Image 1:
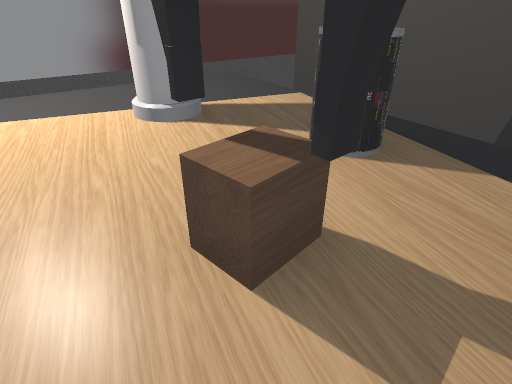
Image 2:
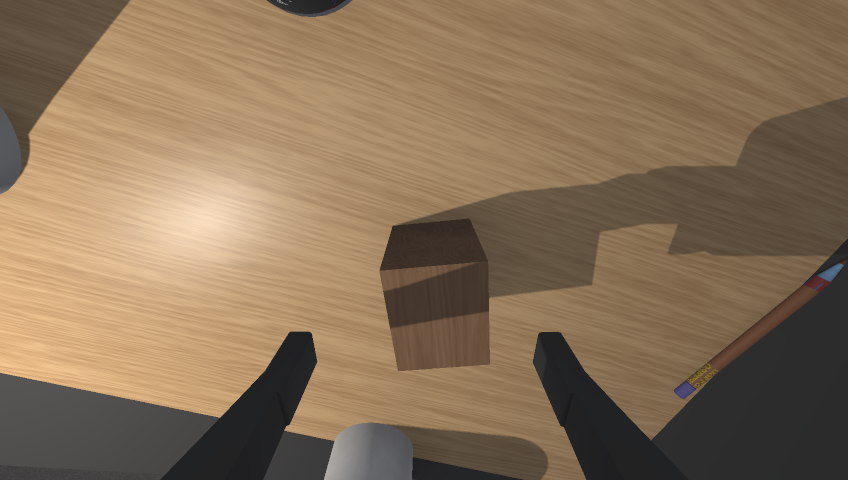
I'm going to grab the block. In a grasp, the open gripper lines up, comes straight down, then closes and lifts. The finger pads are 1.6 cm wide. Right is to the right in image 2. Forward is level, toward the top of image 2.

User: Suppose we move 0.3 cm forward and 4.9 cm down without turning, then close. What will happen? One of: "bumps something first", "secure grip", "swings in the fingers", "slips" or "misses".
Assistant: secure grip
